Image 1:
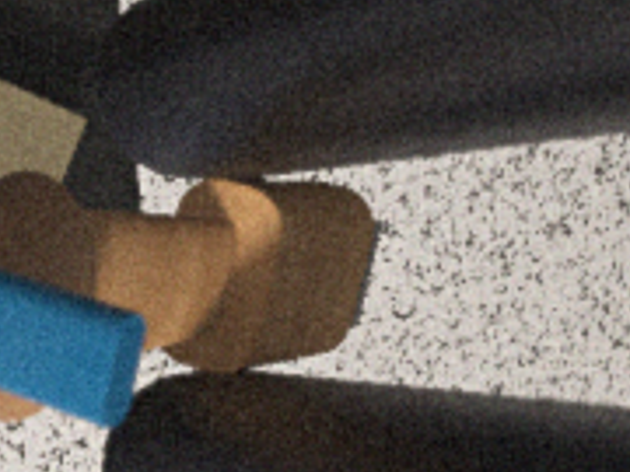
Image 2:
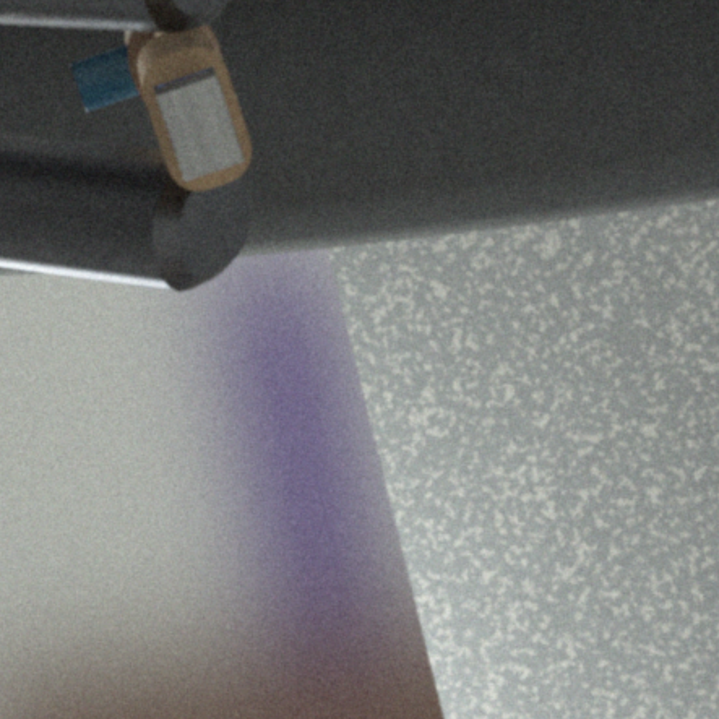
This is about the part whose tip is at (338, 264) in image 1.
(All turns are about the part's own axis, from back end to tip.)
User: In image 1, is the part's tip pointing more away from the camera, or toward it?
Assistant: away
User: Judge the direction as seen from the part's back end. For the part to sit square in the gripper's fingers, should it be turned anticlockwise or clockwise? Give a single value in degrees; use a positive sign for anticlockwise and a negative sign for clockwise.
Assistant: 16
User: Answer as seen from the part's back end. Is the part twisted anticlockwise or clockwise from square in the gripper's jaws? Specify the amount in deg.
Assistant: 16° clockwise
